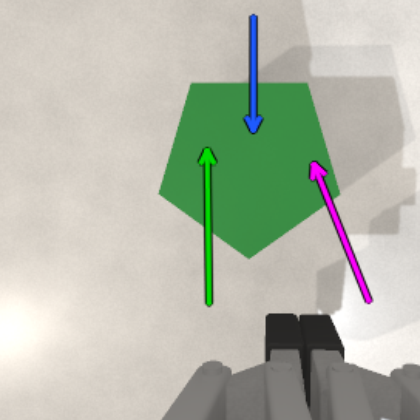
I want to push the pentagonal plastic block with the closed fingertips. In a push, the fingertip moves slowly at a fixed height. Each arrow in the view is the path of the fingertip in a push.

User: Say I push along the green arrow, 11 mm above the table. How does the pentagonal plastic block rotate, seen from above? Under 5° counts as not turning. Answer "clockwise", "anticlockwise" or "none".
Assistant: clockwise
